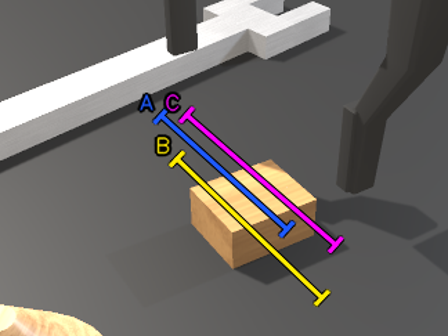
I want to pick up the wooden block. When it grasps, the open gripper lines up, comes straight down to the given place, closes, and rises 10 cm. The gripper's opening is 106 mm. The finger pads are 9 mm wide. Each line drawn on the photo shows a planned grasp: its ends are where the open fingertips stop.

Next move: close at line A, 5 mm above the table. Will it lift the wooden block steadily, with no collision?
No
